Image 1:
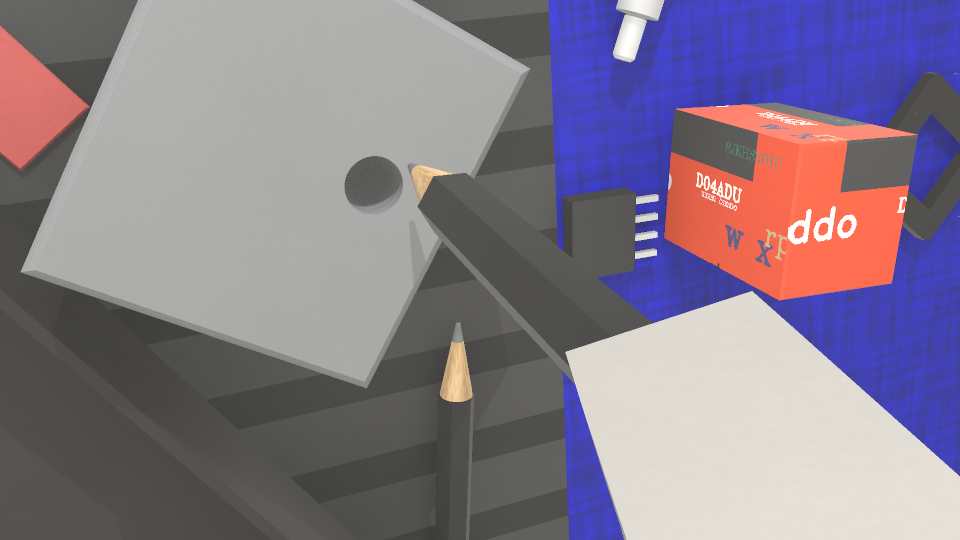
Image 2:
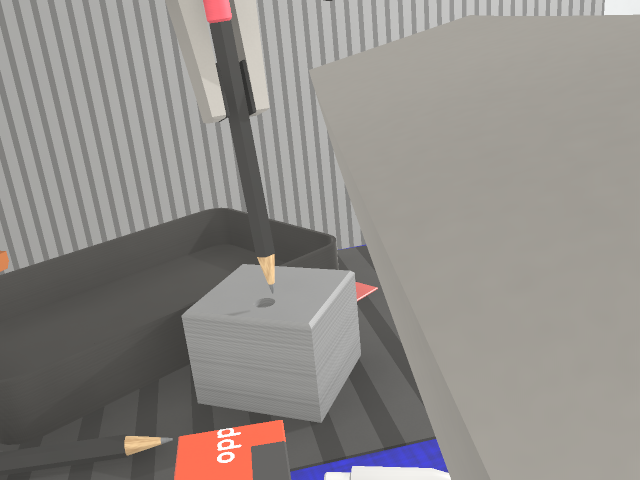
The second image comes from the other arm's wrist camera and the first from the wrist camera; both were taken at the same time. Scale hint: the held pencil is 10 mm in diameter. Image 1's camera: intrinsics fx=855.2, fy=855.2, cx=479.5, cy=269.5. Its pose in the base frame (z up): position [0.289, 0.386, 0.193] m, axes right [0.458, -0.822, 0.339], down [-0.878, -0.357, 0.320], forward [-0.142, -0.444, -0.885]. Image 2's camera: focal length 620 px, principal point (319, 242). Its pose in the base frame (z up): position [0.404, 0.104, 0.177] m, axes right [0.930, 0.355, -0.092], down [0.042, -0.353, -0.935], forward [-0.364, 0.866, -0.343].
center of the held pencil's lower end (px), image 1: (410, 165)
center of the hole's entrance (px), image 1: (374, 185)
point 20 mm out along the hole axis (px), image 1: (404, 216)
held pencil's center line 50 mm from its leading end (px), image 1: (533, 280)
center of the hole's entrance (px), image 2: (264, 302)
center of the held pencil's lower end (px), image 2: (273, 292)
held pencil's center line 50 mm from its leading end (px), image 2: (253, 191)
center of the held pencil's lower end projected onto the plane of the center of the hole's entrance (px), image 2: (274, 305)
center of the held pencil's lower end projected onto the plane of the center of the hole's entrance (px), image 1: (400, 157)
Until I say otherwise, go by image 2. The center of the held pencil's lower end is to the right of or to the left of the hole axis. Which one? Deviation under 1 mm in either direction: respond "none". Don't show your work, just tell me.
right
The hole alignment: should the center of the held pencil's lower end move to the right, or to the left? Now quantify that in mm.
left, 4.6 mm
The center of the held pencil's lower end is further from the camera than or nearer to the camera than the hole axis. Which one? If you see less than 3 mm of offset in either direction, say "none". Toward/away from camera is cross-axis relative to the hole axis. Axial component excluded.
nearer
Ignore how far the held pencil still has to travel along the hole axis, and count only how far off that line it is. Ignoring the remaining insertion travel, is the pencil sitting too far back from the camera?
No.
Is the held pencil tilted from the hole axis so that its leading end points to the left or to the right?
right
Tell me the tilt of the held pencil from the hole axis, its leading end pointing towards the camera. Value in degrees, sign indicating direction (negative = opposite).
-1
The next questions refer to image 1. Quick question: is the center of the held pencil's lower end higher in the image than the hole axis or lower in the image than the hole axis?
higher
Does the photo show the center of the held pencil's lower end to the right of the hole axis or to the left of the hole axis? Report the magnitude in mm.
right, 4.8 mm
